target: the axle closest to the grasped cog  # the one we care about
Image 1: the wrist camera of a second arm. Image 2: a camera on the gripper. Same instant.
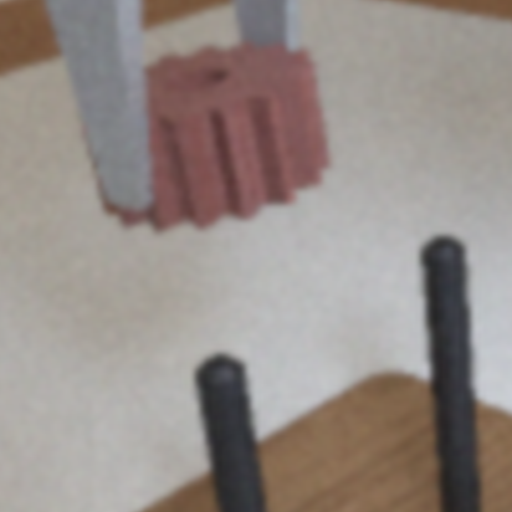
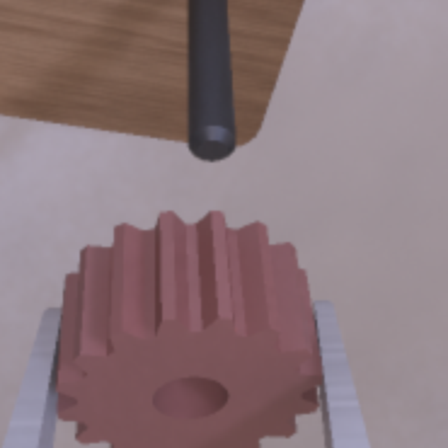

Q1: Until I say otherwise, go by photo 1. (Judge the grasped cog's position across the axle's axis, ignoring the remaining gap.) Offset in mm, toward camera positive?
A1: -2.1 mm
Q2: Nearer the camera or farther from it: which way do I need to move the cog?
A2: Nearer the camera.
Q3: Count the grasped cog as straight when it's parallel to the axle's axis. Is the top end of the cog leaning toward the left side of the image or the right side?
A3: Left side
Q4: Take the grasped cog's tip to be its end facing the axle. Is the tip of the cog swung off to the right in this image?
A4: Yes.
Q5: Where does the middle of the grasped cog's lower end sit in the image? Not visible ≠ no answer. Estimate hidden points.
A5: (216, 182)
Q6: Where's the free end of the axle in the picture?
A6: (218, 361)
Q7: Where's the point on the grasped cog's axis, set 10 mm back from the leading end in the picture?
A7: (201, 110)
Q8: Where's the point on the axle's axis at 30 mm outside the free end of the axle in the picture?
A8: (184, 158)
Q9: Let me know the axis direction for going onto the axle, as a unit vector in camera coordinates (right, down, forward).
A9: [0.12, 0.87, 0.48]
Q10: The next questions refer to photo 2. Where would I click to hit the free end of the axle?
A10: (212, 150)
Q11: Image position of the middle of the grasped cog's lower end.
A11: (186, 290)
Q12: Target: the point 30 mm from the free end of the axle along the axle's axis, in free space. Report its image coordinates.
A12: (218, 329)
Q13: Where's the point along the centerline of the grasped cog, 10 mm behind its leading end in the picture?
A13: (189, 365)
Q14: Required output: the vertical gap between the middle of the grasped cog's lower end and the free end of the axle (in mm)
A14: 25.3 mm
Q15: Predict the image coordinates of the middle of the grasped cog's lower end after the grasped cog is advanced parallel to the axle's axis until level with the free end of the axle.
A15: (185, 144)
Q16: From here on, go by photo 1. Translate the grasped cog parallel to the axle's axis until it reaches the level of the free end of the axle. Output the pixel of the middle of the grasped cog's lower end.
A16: (242, 350)
